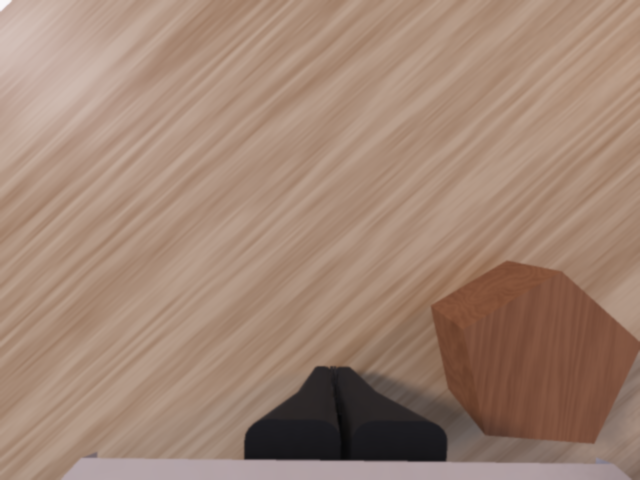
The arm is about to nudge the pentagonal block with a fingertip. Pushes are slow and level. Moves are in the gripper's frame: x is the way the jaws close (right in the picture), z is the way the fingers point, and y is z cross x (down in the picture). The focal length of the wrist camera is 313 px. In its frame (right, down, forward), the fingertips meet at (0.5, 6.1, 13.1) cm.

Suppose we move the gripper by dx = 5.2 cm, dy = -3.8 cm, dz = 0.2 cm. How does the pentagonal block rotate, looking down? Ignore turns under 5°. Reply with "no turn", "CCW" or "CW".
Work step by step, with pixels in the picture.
The push goes from (332, 386) to (460, 298).
In the picture, it goes mostly right.
The center of mass is at (520, 347). Projected to the push's height, it's at (512, 343).
The push's line passes above the center of mass.
Pushing right, above the center of mass, turns it clockwise.
Answer: CW

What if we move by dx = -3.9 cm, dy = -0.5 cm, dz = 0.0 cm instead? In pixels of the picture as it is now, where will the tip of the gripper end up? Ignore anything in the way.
(239, 372)

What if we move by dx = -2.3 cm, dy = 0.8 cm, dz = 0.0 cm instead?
(276, 403)

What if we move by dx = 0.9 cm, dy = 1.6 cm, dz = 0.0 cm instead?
(353, 423)

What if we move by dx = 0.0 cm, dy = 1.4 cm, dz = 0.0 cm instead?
(331, 417)
